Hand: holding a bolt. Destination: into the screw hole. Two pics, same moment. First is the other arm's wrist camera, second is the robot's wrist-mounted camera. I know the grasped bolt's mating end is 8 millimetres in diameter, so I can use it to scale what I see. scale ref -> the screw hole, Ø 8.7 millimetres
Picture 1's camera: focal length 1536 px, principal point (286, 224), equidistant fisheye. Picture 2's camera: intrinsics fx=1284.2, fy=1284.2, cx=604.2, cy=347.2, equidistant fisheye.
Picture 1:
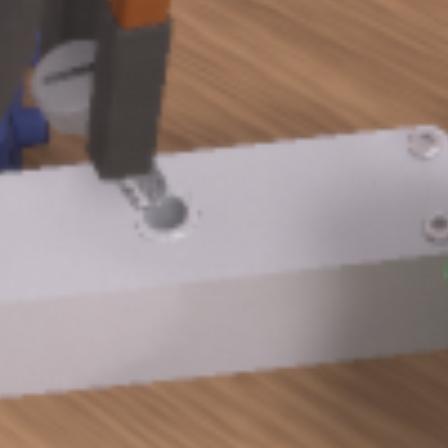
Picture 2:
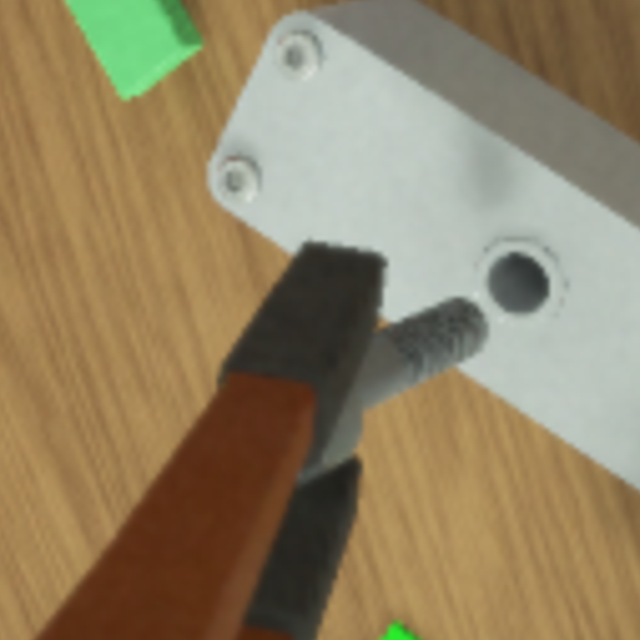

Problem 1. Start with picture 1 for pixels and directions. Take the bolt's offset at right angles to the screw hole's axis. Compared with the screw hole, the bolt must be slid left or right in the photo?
Right
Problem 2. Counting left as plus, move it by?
-2.3 mm
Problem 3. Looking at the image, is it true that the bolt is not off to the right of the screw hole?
Yes
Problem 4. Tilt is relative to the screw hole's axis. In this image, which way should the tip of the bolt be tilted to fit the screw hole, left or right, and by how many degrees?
Left, 13 degrees
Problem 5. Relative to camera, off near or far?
Near
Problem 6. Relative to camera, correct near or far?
Far
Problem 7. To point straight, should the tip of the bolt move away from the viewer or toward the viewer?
toward
